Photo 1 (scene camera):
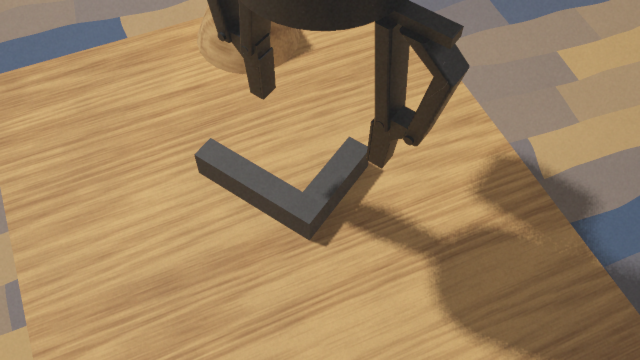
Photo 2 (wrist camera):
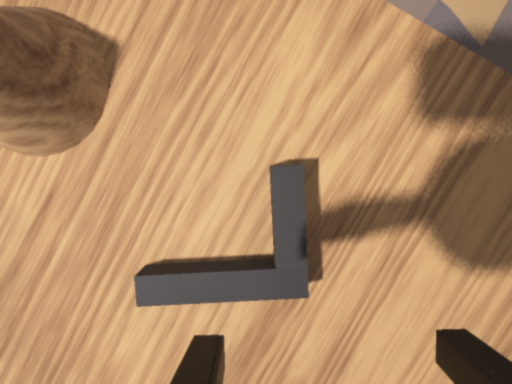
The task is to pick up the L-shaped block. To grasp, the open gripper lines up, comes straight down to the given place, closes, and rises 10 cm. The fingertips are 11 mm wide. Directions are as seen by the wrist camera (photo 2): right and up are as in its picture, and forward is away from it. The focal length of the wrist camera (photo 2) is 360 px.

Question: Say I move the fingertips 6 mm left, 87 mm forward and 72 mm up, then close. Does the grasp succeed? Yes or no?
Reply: No
